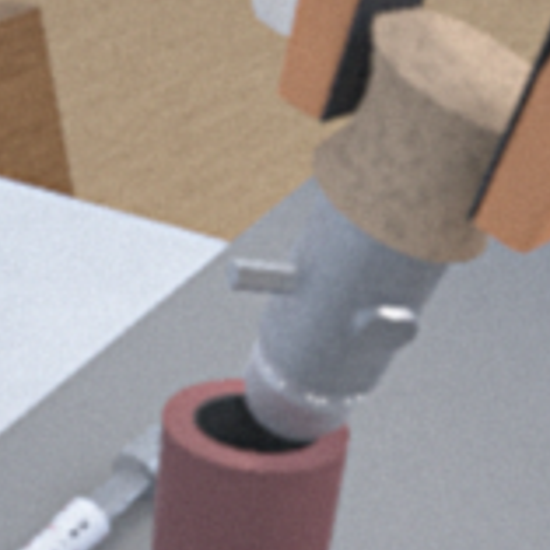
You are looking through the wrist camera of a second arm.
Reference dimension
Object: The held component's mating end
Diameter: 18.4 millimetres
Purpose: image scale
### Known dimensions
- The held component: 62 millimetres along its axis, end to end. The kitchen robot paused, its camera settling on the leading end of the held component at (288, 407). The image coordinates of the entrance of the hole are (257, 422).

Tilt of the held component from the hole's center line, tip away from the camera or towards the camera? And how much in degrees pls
13° away
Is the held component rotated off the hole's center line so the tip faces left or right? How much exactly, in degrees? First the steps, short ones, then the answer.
Tip at (288, 407)
50 mm back along its center line: (428, 148)
If it were straight, that would be at (335, 90)
The difference has a component of 97.7 px right
At about 7.31 px/mm, that's 97.7 / 7.31 = 13.4 mm
Its back end leans asin(13.4 / 50) = 16° that way, so its tip points left
So: 16° left
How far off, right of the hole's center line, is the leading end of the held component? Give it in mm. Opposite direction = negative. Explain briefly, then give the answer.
Tip at (288, 407), hole at (257, 422)
Gap along the axis ≈ 2.6 mm
Pushed straight in, it lands at (286, 422)
Its miss has a component of 29.0 px right
Scale that way ≈ 6.19 px/mm
Offset = 29.0 / 6.19 = 4.7 mm
So: 4.7
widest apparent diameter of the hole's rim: 123 px
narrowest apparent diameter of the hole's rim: 58 px
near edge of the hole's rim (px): (252, 452)
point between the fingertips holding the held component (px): (424, 159)
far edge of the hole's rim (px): (261, 394)
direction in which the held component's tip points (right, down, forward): [-0.40, 0.62, 0.67]
